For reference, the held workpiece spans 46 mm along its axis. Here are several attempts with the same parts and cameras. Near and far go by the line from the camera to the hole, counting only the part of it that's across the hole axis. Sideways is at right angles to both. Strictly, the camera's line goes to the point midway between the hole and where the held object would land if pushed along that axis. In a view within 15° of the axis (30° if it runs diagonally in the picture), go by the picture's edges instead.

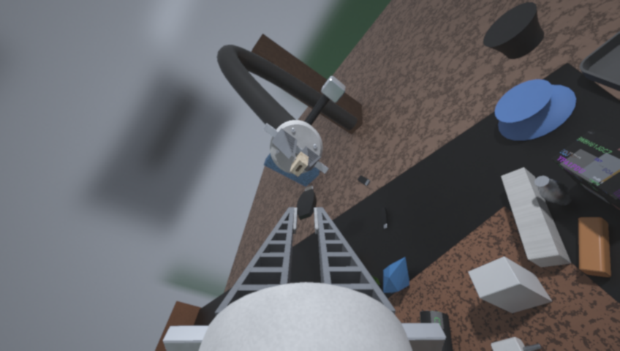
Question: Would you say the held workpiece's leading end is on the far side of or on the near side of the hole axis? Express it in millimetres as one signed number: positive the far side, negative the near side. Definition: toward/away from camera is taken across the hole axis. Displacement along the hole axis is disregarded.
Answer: 6.9
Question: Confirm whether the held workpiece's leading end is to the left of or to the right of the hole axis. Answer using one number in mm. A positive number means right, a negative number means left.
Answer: 10.5
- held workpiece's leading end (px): (309, 187)
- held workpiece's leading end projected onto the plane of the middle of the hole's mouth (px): (309, 177)

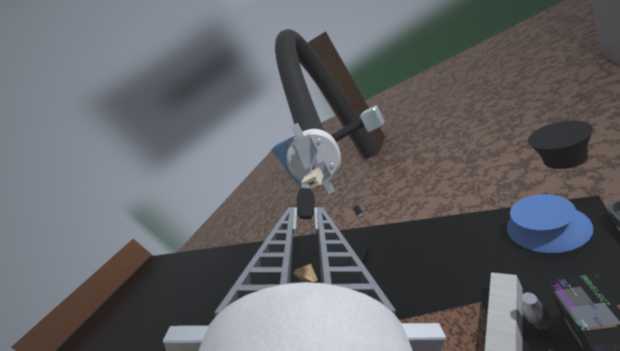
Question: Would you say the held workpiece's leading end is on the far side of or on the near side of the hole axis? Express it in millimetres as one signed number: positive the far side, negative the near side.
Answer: -1.9
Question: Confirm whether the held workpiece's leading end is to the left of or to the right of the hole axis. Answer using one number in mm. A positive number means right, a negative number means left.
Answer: -3.2
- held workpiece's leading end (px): (305, 184)
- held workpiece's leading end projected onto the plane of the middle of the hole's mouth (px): (308, 180)

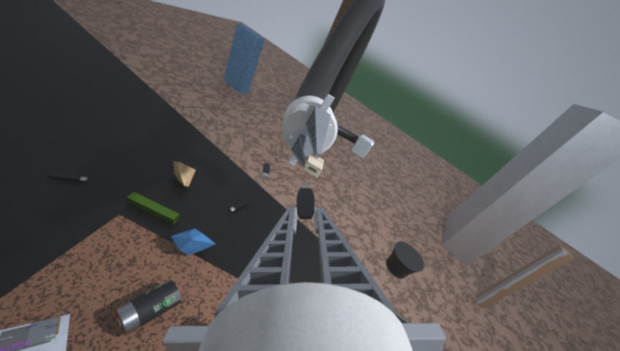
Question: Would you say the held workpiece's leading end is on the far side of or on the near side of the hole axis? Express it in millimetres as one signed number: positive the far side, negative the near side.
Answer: 8.3
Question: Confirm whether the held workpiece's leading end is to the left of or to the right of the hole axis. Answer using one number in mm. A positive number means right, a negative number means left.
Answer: -1.9
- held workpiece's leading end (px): (305, 184)
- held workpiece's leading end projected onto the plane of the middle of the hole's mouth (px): (307, 177)

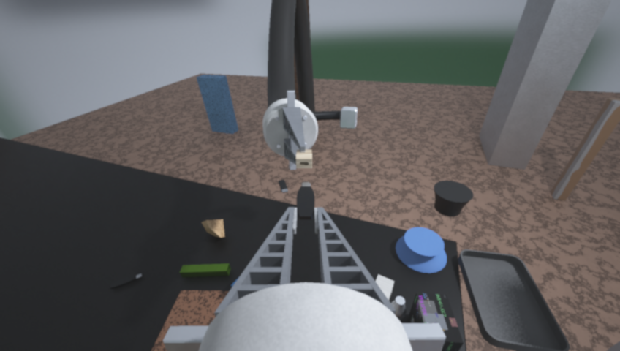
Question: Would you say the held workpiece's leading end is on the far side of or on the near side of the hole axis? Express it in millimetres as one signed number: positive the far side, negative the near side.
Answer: 8.9
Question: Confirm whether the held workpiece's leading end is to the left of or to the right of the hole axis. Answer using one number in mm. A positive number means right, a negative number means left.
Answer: 1.5
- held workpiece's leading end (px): (305, 183)
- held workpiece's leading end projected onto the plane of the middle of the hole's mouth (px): (305, 173)
